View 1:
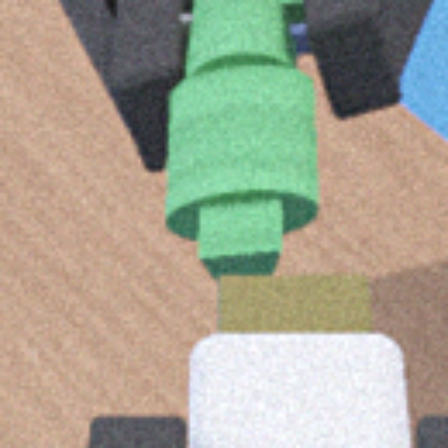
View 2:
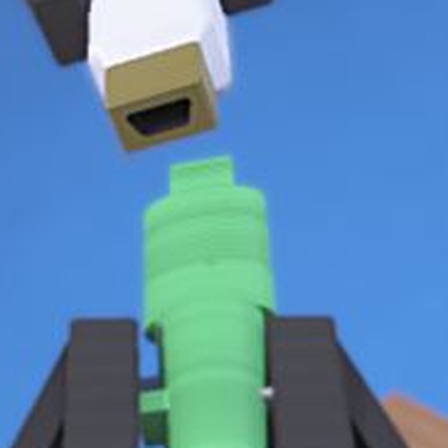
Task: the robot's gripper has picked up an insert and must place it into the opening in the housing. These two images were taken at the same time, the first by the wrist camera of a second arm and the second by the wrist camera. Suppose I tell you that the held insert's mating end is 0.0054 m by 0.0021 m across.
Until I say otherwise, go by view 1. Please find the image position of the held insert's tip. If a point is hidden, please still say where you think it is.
(241, 266)

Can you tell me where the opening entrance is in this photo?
(292, 309)

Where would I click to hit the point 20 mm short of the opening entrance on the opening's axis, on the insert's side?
(285, 128)

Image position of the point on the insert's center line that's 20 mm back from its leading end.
(242, 94)

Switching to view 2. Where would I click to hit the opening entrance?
(161, 118)

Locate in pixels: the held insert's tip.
(202, 170)

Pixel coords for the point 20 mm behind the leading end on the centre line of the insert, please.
(209, 322)

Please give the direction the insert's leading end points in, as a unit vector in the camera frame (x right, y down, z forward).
[0.00, -0.70, 0.71]

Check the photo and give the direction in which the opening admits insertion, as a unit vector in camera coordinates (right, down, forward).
[-0.01, -0.70, 0.71]

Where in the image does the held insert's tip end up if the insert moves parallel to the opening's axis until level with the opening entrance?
(199, 125)

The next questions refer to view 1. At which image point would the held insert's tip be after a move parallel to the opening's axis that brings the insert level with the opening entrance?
(242, 333)

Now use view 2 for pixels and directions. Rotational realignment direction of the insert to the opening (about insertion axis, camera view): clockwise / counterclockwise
counterclockwise

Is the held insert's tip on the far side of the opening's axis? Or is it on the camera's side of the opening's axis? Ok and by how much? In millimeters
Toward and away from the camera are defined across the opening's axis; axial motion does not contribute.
0.9 mm to the far side

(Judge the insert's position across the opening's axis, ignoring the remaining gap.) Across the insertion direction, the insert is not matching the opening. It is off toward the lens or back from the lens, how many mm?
Back from the lens, 0.9 mm.

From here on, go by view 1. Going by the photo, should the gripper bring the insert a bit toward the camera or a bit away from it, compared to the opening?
A bit toward the camera, 1.7 mm.

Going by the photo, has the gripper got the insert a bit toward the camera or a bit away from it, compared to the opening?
A bit away from the camera, 1.7 mm.

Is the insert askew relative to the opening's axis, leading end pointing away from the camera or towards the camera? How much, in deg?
1° away

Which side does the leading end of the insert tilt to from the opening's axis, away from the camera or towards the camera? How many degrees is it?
1° away
